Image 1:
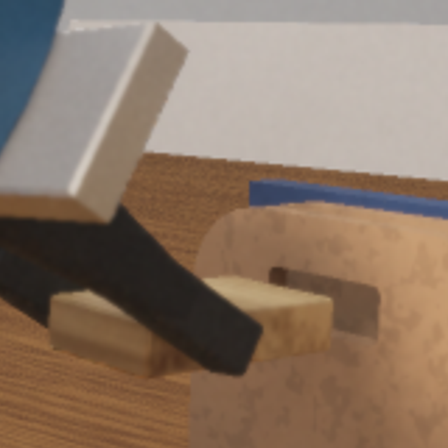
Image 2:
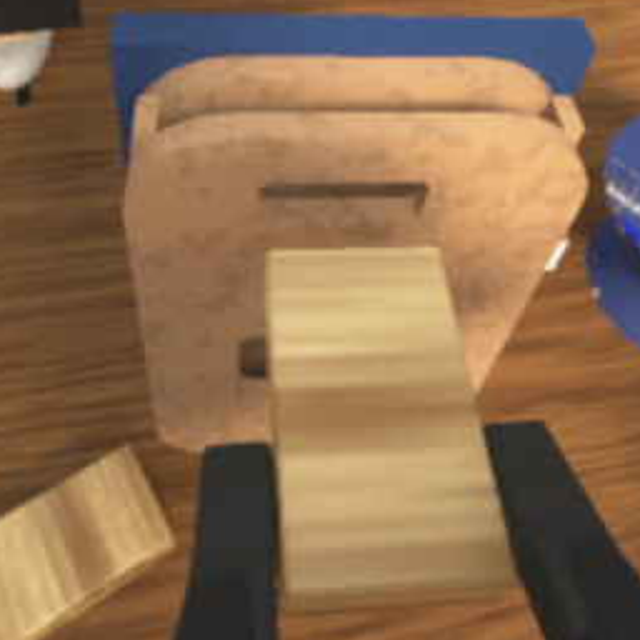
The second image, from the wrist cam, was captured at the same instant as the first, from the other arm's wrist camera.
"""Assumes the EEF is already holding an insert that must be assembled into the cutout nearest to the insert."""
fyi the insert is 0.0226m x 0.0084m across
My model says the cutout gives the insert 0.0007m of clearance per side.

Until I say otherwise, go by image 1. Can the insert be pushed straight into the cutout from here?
Yes. It's lined up and straight, so guide it straight in.
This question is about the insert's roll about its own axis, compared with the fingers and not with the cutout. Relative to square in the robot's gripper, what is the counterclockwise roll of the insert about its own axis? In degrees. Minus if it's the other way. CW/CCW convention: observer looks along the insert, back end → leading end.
-5
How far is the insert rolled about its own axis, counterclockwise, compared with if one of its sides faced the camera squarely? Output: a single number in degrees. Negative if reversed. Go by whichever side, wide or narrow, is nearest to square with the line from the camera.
-16
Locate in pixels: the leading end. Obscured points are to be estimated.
(279, 312)
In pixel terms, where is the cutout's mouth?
(321, 305)
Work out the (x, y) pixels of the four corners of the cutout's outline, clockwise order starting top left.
(268, 265), (380, 286), (378, 348), (267, 321)
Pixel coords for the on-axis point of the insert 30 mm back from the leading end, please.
(135, 330)
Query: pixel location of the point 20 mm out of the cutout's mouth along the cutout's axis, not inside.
(232, 319)
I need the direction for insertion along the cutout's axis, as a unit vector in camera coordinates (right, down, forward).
[0.79, -0.09, 0.60]
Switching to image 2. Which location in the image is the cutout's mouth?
(342, 204)
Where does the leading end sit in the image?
(350, 263)
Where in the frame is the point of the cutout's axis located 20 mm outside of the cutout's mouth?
(360, 337)
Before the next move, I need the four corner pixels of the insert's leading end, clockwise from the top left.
(271, 249), (434, 246), (423, 276), (268, 280)
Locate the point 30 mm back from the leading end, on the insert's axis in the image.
(385, 513)
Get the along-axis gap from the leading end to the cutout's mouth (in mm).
10 mm
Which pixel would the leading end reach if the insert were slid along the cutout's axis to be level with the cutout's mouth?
(342, 204)
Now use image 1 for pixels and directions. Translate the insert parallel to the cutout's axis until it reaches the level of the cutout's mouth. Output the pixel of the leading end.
(321, 305)
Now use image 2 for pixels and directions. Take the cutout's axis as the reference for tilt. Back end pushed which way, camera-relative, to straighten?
Away from the camera.
